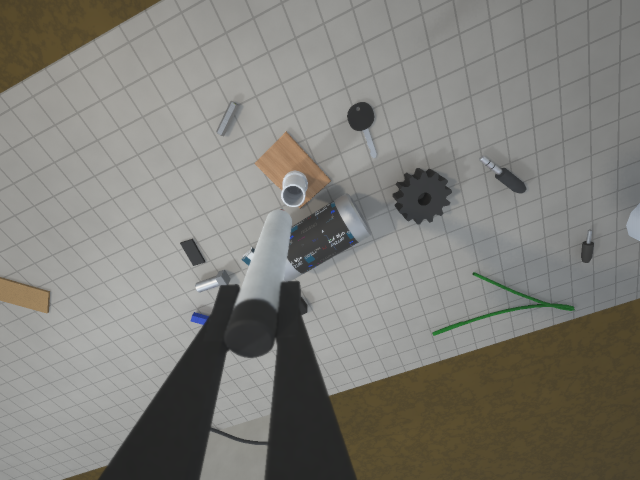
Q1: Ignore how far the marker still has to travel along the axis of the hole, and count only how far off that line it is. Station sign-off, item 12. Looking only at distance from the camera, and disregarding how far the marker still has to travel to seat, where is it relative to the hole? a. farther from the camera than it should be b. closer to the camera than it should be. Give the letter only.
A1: b
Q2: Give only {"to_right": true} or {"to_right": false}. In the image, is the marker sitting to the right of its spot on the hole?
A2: {"to_right": false}
